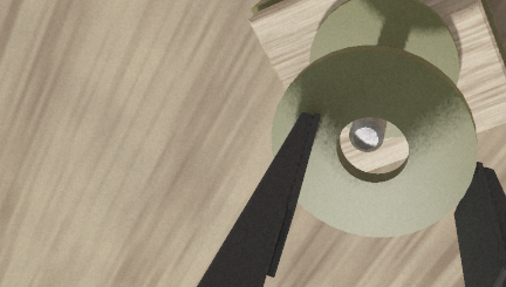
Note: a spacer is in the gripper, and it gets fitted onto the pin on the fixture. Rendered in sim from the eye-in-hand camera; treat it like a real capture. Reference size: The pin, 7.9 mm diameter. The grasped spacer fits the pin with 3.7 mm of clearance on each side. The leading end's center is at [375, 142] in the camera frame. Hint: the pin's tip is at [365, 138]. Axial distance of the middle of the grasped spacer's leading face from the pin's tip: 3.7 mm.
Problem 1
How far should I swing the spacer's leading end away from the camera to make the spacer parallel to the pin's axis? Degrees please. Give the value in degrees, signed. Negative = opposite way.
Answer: 1

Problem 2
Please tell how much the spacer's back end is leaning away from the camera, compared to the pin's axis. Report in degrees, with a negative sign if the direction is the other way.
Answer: 1

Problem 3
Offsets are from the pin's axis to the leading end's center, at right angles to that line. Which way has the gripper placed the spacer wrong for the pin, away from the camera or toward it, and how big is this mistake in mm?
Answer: Toward the camera, 1.4 mm.

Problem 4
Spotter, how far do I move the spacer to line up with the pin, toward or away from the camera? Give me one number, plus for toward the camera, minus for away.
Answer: -1.4 mm
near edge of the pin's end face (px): [368, 127]
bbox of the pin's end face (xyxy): [353, 127, 378, 149]
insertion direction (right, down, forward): [0.07, -0.43, 0.90]
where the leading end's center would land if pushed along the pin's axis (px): [376, 135]
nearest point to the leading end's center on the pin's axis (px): [364, 145]
